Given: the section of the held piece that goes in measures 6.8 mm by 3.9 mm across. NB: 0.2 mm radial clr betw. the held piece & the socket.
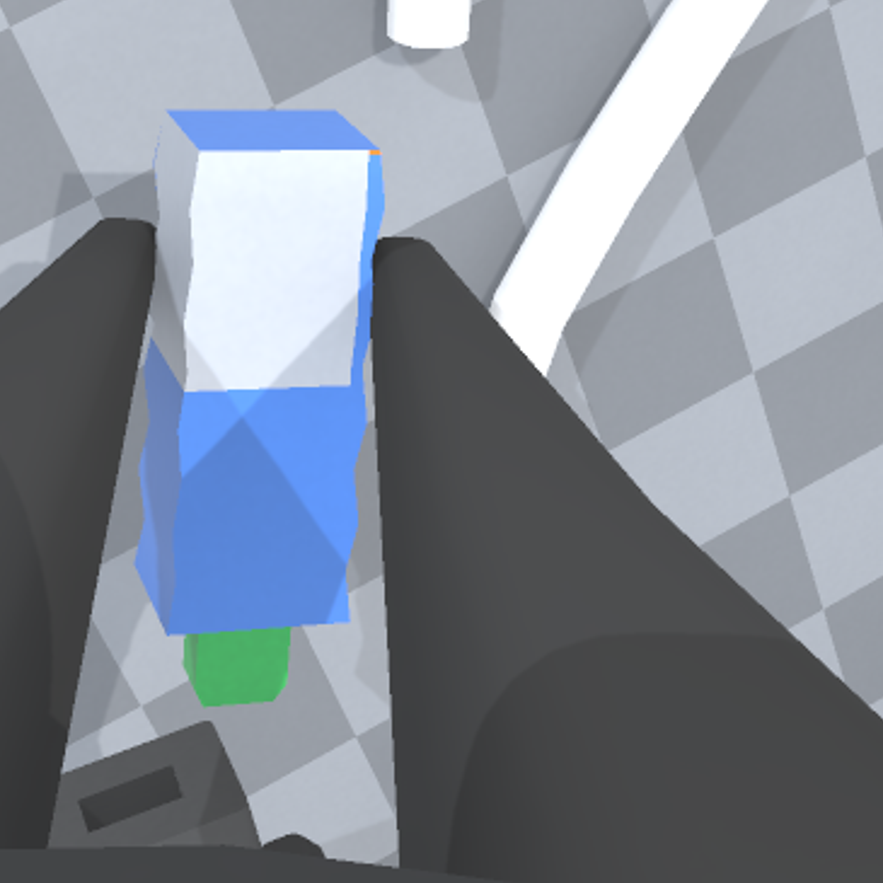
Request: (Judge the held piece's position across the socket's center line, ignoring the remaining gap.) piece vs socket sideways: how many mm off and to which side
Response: 9.2 mm, right

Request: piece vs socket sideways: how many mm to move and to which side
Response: 9.2 mm, left

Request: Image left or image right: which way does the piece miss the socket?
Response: Image right

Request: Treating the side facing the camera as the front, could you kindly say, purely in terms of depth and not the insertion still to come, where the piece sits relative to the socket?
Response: Behind it

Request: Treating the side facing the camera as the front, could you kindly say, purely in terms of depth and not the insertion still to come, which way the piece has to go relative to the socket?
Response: Toward the front

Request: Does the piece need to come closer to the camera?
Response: Yes.

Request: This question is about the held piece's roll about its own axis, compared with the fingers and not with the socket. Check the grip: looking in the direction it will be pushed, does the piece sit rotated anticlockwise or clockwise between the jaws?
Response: It sits rotated anticlockwise between the jaws.

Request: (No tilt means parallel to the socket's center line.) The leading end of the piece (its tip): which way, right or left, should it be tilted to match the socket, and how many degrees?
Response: Right, 18°
